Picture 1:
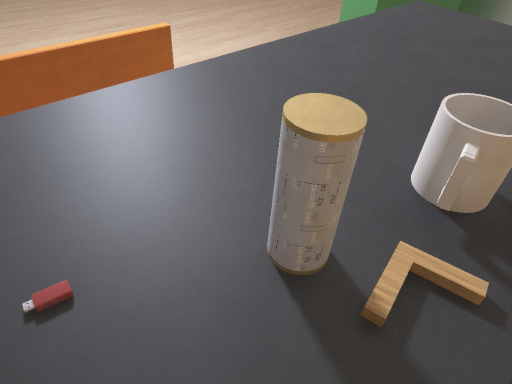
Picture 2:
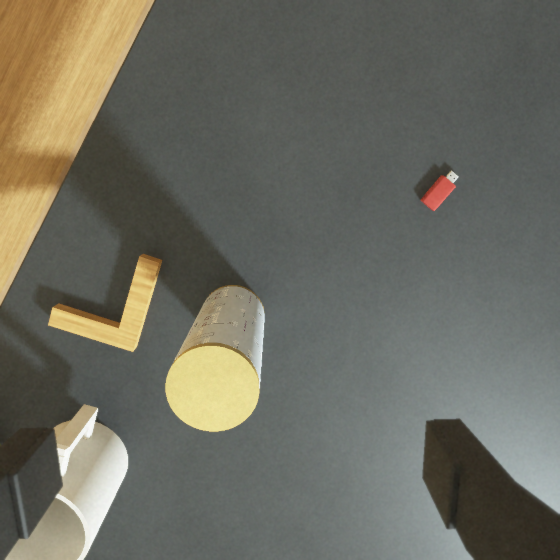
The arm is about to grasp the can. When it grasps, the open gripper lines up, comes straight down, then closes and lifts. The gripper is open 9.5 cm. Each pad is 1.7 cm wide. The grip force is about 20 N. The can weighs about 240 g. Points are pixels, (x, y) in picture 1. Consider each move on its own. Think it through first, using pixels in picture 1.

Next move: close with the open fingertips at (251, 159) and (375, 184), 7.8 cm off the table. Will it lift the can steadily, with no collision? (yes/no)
Way in: clear.
The fingers overlap it by 5.6 cm from their tips.
Width at the pads: 5.1 cm
Once gripped, the pads press on it about 10° from head-on.
Weight: about 240 g
Center of mass: (309, 191), 1.2 cm horizontally from the middle of where it's gripped
The pads can hold that.
Answer: yes

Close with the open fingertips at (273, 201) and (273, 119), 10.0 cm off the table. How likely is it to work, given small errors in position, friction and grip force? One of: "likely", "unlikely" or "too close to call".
Way in: clear.
The fingers overlap it by 3.4 cm from their tips.
They meet a corner or a slope.
That's too steep for friction to hold.
Answer: unlikely

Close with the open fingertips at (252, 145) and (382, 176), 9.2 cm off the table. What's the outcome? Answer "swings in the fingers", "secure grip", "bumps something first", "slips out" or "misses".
Way in: clear.
The fingers overlap it by 4.2 cm from their tips.
Width at the pads: 5.2 cm
Once gripped, the pads press on it head-on.
Weight: about 240 g
Center of mass: (309, 191), 0.7 cm horizontally from the middle of where it's gripped
The pads can hold that.
Answer: secure grip

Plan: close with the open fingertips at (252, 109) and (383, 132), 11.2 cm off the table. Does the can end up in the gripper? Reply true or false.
Way in: clear.
The fingers overlap it by 2.2 cm from their tips.
They meet a corner or a slope.
That's too steep for friction to hold.
Answer: false

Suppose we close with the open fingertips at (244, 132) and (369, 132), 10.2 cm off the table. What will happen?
Way in: clear.
The fingers overlap it by 3.2 cm from their tips.
They only catch its edge, so the first finger pushes it aside.
Answer: A finger catches its edge, and pushes it aside.
